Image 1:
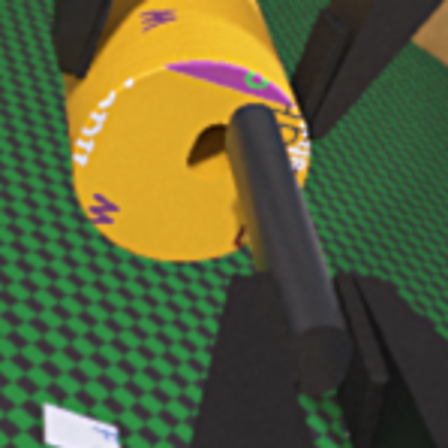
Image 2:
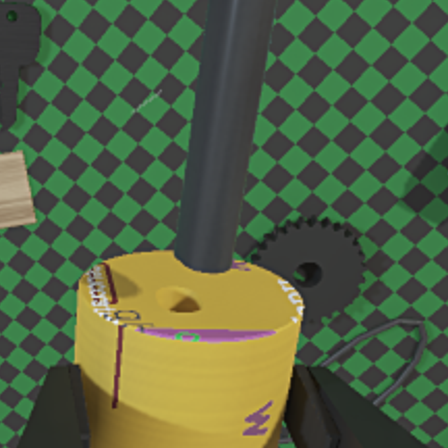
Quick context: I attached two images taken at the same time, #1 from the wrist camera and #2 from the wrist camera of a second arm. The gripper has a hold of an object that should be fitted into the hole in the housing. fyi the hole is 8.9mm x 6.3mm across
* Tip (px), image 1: (250, 133)
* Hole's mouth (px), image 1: (214, 151)
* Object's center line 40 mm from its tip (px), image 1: (311, 340)
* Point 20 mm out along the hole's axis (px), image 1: (238, 240)
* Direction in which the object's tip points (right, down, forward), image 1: [0.00, -0.55, 0.83]
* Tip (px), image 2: (201, 260)
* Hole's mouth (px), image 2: (178, 299)
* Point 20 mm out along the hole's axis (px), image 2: (194, 158)
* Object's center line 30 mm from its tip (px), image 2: (240, 8)
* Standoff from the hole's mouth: 9.4 mm
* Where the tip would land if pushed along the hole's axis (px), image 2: (193, 326)
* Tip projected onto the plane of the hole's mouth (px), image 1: (238, 95)
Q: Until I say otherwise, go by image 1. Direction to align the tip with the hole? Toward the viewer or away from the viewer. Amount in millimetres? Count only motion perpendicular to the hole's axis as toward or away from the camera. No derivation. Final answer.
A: Away, 7.1 mm
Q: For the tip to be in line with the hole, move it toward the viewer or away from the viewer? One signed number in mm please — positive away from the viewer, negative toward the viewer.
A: 7.1
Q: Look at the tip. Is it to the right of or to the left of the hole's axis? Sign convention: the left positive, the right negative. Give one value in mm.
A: -5.1
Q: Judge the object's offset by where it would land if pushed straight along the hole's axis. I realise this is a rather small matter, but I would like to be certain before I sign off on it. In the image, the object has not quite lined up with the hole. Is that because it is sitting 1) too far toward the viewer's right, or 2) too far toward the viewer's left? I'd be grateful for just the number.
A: 1
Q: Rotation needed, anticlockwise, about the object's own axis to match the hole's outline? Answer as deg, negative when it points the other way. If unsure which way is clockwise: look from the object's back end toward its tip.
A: -16
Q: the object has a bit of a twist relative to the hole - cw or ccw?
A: ccw
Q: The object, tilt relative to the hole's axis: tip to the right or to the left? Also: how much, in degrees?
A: Right, 1°
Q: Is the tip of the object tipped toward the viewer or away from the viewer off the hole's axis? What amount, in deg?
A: Away, 1°
